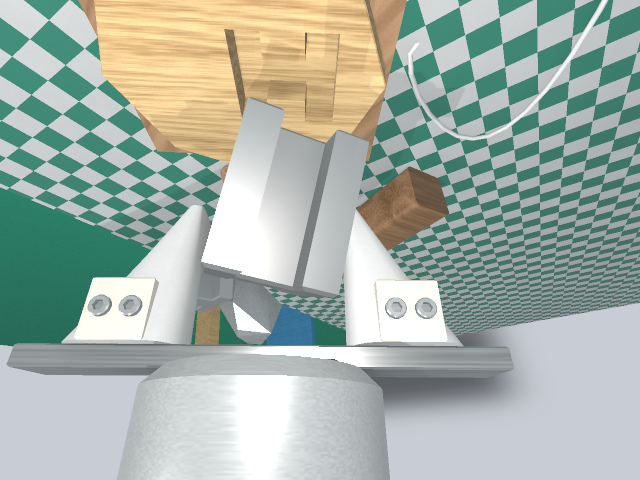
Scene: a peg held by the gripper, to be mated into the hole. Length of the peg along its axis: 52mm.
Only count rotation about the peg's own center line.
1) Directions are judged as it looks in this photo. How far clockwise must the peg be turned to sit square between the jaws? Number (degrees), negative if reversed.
-16
